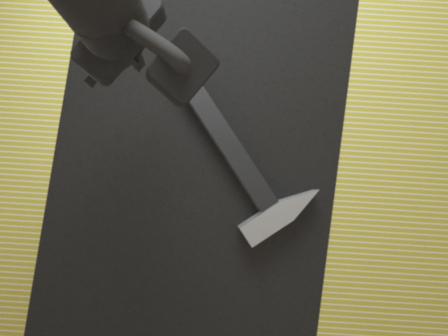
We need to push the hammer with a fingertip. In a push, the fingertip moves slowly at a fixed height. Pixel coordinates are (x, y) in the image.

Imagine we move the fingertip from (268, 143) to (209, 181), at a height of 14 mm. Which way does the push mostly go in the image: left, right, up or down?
left

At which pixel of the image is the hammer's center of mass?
(267, 208)

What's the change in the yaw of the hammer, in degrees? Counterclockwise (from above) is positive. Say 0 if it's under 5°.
42
